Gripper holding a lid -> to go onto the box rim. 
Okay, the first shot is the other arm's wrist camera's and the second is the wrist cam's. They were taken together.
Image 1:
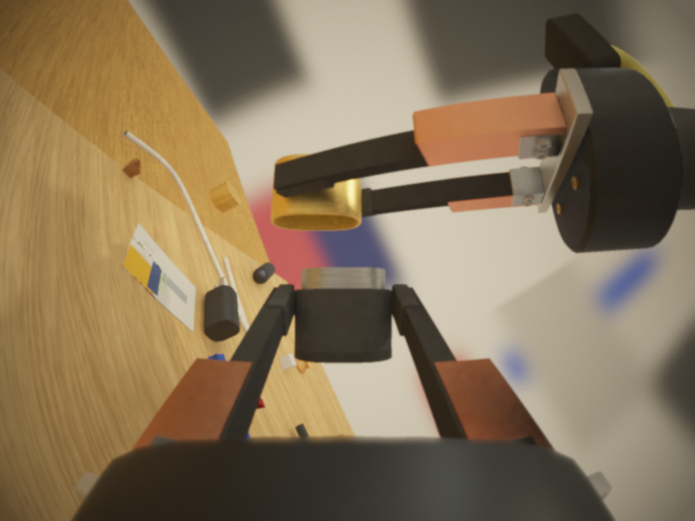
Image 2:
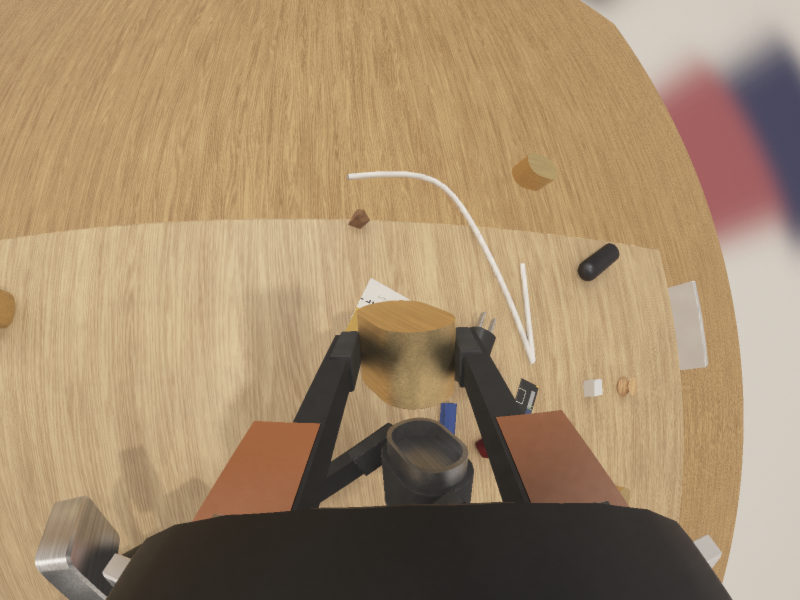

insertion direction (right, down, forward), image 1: [0.00, 0.99, -0.13]
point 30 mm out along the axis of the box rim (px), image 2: (425, 384)

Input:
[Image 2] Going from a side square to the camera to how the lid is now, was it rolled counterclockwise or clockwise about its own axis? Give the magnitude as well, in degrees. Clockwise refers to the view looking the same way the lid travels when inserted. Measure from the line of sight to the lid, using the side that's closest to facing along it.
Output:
counterclockwise, 29 deg

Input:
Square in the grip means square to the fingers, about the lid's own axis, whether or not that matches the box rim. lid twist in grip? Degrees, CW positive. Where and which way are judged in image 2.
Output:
-29°

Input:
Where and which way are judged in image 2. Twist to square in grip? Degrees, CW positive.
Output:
+29°

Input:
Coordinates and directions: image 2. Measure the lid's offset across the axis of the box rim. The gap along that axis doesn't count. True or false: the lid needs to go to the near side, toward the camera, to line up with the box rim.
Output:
True

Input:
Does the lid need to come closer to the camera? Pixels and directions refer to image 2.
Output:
Yes.

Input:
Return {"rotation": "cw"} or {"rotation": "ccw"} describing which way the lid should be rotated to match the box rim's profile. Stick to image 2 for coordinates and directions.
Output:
{"rotation": "cw"}

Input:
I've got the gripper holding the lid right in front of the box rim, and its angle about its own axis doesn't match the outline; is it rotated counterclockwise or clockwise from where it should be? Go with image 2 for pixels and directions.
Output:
It's rotated 2° counterclockwise from where it should be.

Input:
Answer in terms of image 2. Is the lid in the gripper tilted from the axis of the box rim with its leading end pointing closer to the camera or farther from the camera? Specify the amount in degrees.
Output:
0 deg

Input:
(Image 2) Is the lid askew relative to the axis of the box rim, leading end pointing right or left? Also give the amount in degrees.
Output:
0 deg
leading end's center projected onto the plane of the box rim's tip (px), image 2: (407, 428)
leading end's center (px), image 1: (315, 222)
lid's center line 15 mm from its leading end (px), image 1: (316, 196)

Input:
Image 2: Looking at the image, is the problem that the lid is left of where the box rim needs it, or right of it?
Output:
It's left of it.

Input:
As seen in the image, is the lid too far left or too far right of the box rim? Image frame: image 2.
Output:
Too far left
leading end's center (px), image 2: (406, 382)
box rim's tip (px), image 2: (426, 442)
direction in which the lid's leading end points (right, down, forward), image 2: [0.04, 0.96, 0.26]
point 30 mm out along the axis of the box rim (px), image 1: (343, 214)
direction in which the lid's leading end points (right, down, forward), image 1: [0.00, 0.99, -0.13]
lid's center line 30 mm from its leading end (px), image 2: (404, 319)
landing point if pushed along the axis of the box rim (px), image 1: (315, 270)
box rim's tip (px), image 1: (343, 270)
